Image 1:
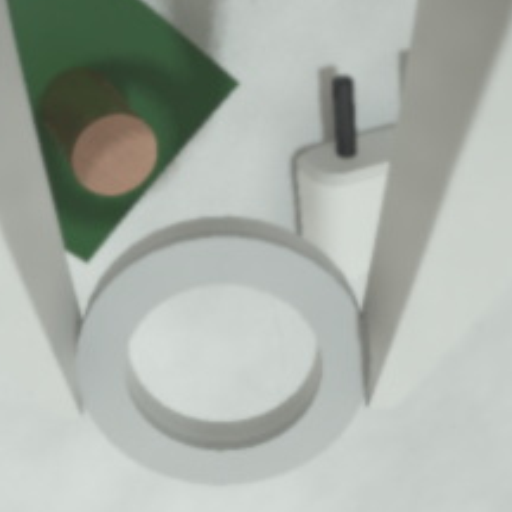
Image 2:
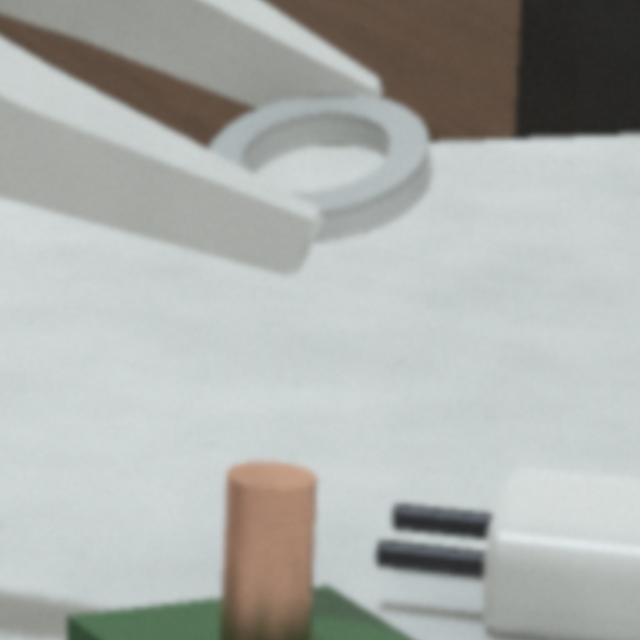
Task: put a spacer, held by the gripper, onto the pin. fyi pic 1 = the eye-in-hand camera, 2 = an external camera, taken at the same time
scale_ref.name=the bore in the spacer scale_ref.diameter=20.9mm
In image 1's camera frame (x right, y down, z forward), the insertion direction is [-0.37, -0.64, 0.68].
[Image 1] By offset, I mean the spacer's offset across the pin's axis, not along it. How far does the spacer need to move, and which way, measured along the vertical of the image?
5.4 mm toward the top
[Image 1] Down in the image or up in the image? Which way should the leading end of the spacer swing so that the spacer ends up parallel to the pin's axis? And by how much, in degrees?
Up, 5 degrees
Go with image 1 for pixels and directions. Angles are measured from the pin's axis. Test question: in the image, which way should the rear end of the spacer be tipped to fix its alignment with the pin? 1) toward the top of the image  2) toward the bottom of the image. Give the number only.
2
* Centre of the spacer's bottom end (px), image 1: [222, 345]
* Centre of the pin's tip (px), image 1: [115, 155]
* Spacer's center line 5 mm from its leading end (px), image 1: [223, 370]
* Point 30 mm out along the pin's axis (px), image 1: [181, 248]
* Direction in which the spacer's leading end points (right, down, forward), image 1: [-0.02, -0.62, 0.78]
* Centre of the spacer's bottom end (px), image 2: [321, 184]
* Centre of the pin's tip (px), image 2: [271, 475]
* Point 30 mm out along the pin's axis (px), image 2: [279, 269]
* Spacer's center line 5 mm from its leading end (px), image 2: [316, 154]
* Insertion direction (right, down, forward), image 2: [-0.02, 0.99, 0.14]
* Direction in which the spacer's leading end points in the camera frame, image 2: [0.20, 0.89, 0.41]
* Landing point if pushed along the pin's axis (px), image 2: [309, 480]
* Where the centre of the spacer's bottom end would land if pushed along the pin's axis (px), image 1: [118, 188]
